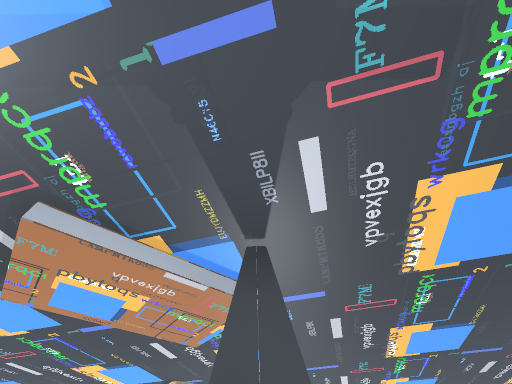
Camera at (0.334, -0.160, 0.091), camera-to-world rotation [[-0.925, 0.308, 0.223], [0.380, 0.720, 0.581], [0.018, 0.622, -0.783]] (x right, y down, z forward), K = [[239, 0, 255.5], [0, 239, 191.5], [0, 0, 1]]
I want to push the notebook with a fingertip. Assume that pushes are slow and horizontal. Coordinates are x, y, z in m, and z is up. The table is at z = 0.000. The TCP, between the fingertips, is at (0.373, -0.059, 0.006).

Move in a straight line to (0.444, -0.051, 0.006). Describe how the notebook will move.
It slides along with almost no turn.
